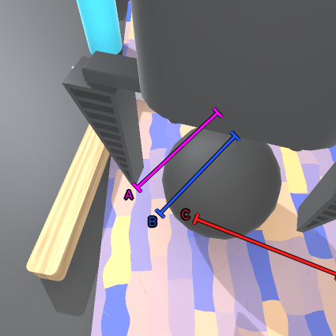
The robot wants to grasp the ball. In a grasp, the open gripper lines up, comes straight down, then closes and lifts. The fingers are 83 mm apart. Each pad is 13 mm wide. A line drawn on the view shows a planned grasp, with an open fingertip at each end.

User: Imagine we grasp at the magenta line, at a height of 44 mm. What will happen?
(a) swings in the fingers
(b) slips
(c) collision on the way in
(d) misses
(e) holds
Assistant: b
